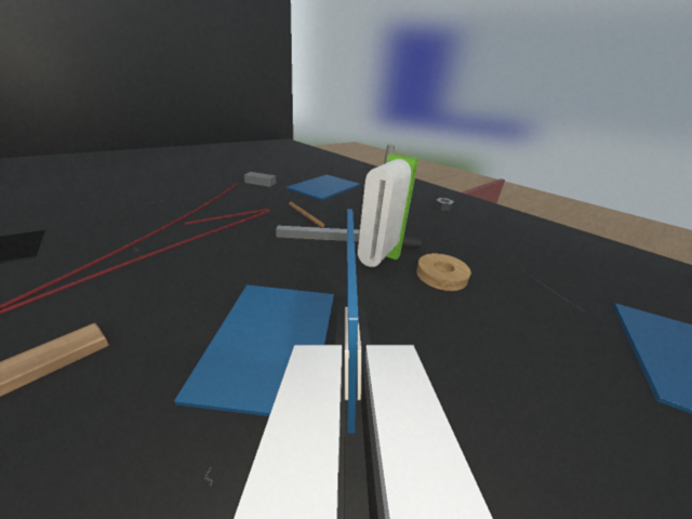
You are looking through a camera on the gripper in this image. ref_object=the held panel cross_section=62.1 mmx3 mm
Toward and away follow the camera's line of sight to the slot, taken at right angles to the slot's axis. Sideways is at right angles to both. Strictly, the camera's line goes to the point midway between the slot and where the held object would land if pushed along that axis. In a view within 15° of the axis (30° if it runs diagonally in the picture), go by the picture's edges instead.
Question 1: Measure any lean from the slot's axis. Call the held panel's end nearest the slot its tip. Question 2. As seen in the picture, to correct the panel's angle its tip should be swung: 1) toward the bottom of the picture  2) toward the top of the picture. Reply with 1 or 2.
1
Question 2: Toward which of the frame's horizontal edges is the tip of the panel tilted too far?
Toward the top edge
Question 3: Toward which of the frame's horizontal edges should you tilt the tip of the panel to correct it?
Toward the bottom edge
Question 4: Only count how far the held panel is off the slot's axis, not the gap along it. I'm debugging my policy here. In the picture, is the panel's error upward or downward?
Downward
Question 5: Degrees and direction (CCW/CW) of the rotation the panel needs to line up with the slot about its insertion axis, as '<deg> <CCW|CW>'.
4.2 CW
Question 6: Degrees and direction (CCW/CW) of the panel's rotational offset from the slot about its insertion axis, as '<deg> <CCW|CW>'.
4.2 CCW
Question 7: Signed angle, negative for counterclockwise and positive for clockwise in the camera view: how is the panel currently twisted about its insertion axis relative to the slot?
-4.2°
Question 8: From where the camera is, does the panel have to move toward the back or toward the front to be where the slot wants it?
front
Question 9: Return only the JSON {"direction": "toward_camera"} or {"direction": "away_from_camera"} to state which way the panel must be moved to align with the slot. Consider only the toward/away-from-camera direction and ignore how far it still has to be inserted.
{"direction": "toward_camera"}
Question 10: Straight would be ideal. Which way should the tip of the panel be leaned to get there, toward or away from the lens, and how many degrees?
Toward the lens, 19.5°
